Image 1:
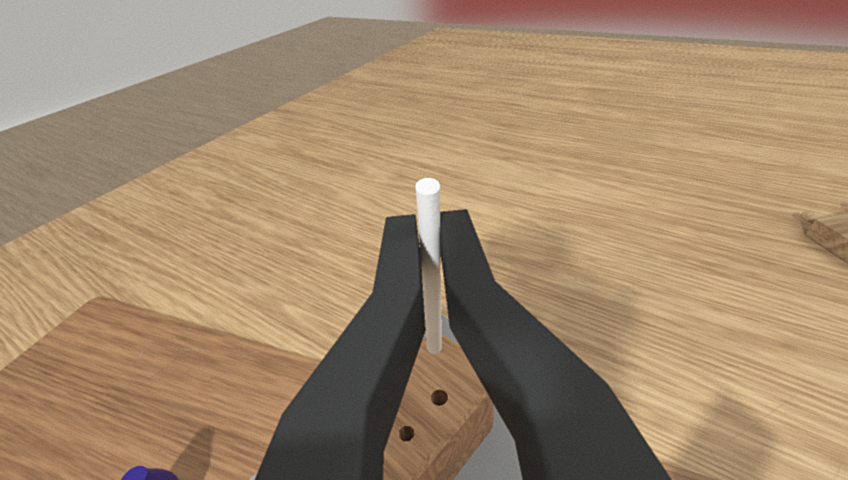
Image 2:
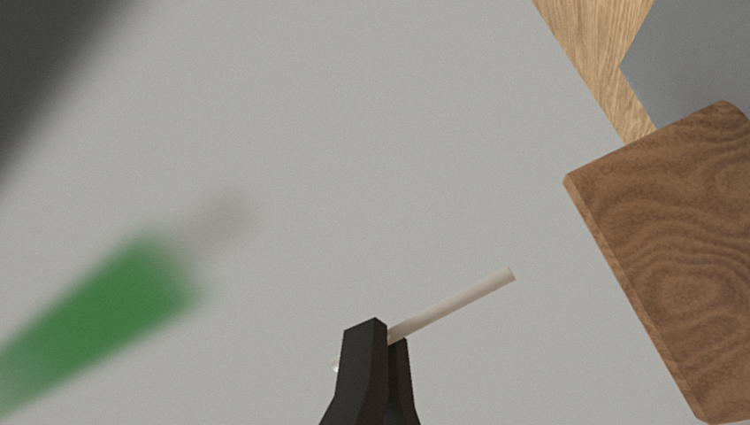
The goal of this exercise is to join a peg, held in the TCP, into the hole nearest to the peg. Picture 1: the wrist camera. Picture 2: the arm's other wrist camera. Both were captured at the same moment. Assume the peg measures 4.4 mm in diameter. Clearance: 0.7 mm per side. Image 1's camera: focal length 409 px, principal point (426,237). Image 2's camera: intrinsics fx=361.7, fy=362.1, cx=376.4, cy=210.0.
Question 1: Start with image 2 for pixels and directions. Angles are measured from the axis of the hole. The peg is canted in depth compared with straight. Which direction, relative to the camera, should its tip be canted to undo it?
Toward the camera

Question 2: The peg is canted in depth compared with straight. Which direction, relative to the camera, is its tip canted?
Away from the camera

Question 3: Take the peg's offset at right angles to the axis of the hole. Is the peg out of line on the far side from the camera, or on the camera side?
On the far side from the camera, 2.2 mm.

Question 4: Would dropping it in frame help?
Yes

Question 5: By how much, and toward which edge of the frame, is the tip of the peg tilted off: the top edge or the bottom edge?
6° toward the top edge
